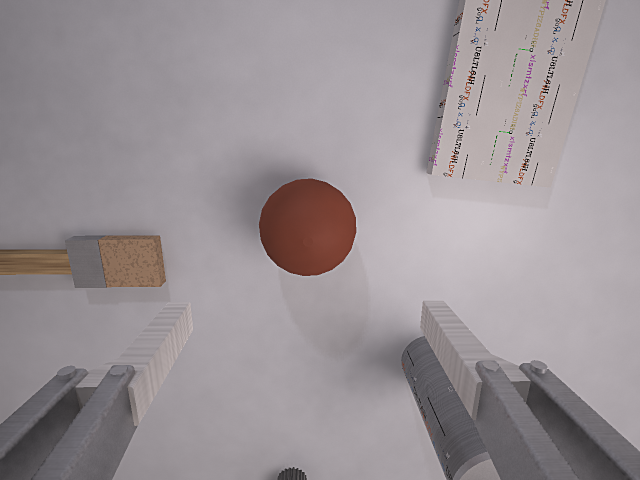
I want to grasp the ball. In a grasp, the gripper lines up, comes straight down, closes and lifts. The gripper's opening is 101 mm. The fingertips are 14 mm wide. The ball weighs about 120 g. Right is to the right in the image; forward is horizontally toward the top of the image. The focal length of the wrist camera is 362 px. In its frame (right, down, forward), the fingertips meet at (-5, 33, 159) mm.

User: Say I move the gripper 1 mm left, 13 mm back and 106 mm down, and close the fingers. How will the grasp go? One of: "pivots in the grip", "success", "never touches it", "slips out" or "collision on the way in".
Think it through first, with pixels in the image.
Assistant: Open fingertips: (236, 259) and (375, 259)
Their height above the table: 51 mm
Way in: clear.
The fingers overlap it by 19 mm from their tips.
They meet a corner or a slope.
That's too steep for friction to hold.
Answer: slips out

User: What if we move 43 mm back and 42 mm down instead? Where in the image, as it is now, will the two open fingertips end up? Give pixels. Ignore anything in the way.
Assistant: (221, 347) and (393, 345)

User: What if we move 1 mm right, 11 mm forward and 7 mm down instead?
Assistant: (196, 287) and (420, 286)

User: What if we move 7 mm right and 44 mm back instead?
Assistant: (215, 400) and (427, 396)

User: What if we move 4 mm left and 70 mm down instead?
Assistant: (220, 260) and (382, 260)

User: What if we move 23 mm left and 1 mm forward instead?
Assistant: (136, 316) and (368, 314)

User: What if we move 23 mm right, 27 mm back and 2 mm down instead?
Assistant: (249, 365) and (464, 363)

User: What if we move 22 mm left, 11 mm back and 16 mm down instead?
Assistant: (158, 321) and (365, 319)

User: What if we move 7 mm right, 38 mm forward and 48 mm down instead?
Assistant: (224, 207) and (412, 207)
